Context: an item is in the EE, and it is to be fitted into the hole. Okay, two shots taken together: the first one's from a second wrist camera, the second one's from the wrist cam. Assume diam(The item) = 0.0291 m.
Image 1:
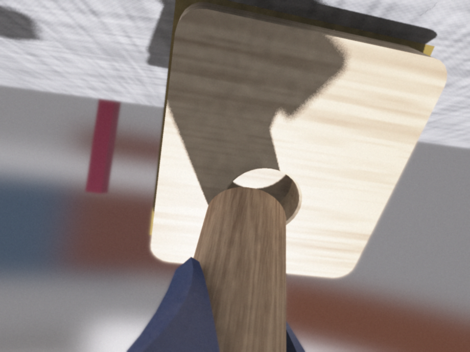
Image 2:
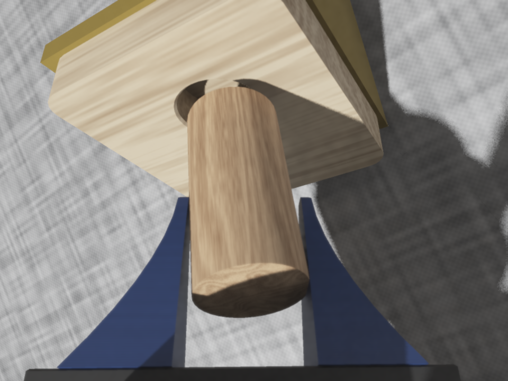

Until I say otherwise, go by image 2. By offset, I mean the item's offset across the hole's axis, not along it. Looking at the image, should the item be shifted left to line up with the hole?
Yes
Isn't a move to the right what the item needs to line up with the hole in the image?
No
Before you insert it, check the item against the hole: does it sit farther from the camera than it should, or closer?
Closer
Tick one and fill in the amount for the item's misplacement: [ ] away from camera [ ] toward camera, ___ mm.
Toward camera, 5.7 mm
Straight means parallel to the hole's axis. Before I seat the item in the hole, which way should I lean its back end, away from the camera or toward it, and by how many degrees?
Away from the camera, by 10 degrees.
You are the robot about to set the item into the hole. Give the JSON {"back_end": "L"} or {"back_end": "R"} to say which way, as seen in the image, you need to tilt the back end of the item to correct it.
{"back_end": "L"}
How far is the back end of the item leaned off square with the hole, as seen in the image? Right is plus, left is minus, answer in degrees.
5°
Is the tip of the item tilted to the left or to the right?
The tip is tilted to the left.
